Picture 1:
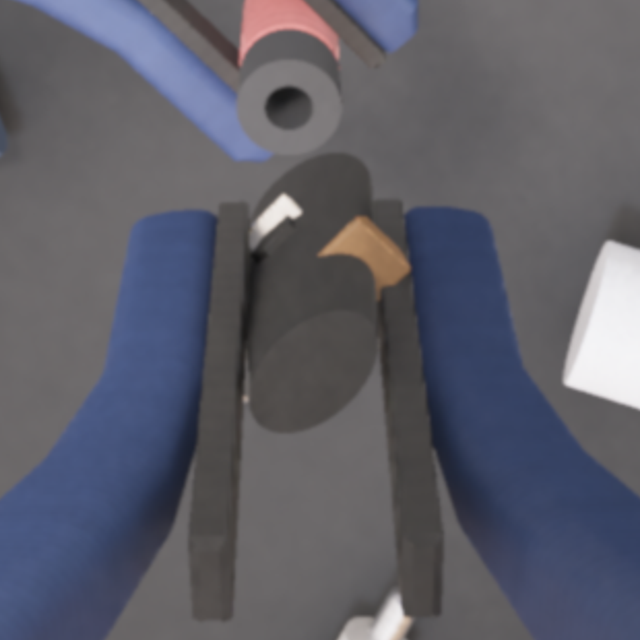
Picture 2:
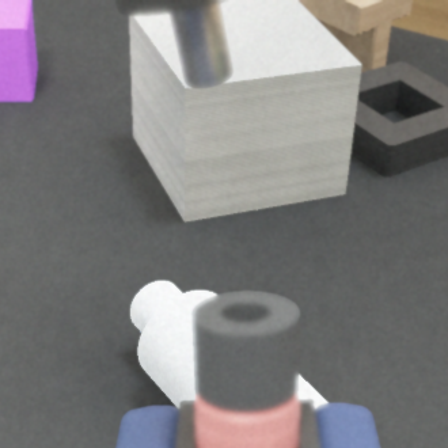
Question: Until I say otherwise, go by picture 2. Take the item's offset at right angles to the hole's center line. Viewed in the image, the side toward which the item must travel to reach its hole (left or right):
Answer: Right
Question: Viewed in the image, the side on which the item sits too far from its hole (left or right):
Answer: Left
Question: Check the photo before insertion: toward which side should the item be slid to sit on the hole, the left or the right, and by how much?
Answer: The right, 2 mm
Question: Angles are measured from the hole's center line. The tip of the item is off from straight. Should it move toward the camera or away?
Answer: toward
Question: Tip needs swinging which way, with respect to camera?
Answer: Toward the camera.
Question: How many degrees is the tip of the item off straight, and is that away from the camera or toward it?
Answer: 10°, away from the camera
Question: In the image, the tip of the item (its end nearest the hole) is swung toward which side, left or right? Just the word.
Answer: right
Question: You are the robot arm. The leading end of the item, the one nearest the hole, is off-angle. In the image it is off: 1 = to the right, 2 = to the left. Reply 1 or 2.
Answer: 1
